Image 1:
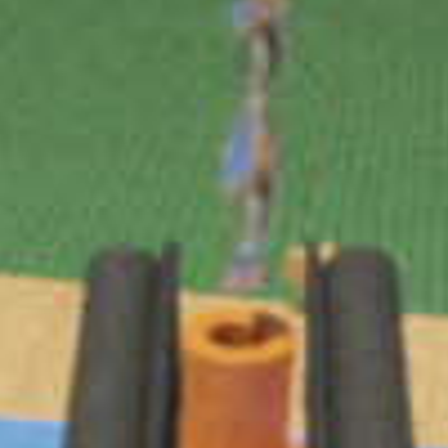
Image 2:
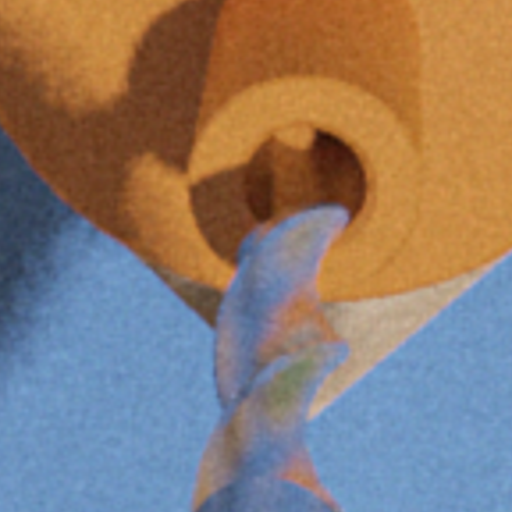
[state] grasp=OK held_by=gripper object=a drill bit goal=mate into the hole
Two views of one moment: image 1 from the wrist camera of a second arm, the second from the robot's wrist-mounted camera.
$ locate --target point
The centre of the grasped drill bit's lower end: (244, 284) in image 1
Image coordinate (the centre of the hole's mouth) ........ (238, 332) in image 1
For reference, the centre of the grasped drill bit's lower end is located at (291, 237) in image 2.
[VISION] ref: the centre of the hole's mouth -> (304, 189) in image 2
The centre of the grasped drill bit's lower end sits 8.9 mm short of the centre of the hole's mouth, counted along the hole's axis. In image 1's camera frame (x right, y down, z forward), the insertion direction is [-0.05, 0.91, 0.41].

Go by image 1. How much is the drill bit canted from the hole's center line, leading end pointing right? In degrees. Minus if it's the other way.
0
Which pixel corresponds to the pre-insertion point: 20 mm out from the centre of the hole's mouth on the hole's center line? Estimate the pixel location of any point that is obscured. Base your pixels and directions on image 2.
(295, 285)
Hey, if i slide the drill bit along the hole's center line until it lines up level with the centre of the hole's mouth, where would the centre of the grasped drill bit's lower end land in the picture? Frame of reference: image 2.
(295, 196)
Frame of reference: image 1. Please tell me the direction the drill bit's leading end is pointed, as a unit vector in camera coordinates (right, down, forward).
[-0.05, 0.91, 0.41]
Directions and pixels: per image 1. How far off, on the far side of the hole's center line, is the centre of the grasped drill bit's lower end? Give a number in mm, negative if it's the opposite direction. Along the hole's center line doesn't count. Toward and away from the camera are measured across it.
+0.7
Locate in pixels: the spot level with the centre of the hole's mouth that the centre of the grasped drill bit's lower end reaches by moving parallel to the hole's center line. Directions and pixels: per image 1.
(242, 330)
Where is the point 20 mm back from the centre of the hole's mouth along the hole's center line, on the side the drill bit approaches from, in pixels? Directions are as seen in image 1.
(243, 226)
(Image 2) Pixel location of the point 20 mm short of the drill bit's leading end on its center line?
(282, 341)
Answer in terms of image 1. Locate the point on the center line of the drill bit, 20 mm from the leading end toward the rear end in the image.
(249, 175)
